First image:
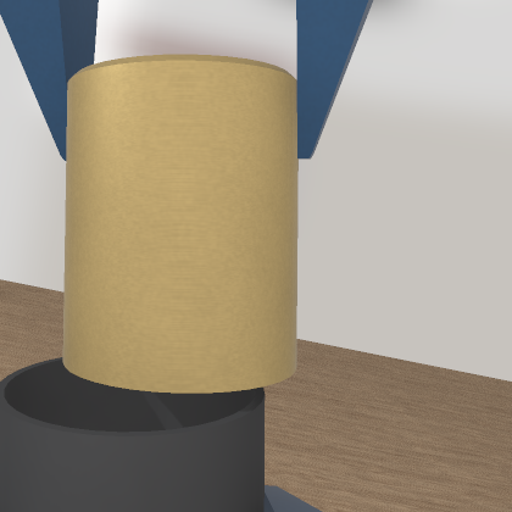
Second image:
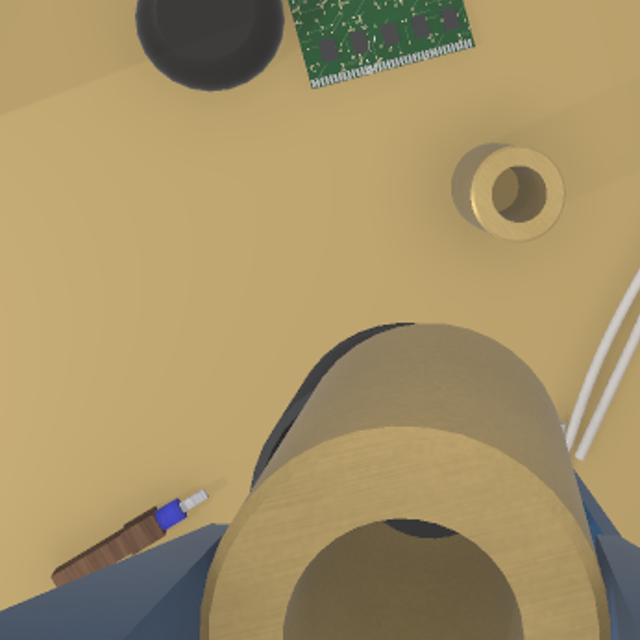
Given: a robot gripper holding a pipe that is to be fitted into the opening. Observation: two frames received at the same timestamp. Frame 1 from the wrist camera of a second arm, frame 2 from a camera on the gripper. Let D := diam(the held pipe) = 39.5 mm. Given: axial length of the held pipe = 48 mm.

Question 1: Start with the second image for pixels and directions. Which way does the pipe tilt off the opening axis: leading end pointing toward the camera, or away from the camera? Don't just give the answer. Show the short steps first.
Leading end at [430, 459]
30 mm back along its center line: [416, 553]
If it were straight, that would be at [415, 560]
The difference has a component of 7.1 px toward the camera
At about 8.76 px/mm, that's 7.1 / 8.76 = 0.8 mm
Its back end leans asin(0.8 / 30) = 2° that way, so its leading end points away from the camera
Final answer: Away
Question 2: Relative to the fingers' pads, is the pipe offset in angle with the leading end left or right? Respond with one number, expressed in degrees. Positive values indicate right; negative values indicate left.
0
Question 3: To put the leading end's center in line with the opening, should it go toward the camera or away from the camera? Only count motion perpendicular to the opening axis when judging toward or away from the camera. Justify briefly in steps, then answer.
The second image: leading end at [430, 459], opening at [391, 510]
The first image: leading end at [178, 359], opening at [130, 384]
Let g be the gap along the axis, d the offset away from the second image's camera, and s the offset to the right in the second image
s ≈ 4.3 mm
In the second image it looks -7.9 mm out along the axis: 0.41 g + 0.91 d - 0.03 s = -7.9
In the first image it looks 4.1 mm out along the axis: 0.96 g - 0.26 d - 0.14 s = 4.1
Solving: g = 2.3 mm, d = -9.6 mm
Final answer: Away
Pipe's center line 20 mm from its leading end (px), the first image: [180, 243]
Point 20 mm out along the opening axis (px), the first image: [131, 260]
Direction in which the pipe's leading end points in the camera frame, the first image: [-0.01, 1.00, -0.02]
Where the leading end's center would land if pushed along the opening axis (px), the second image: [431, 453]
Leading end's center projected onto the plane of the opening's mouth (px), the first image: [178, 372]
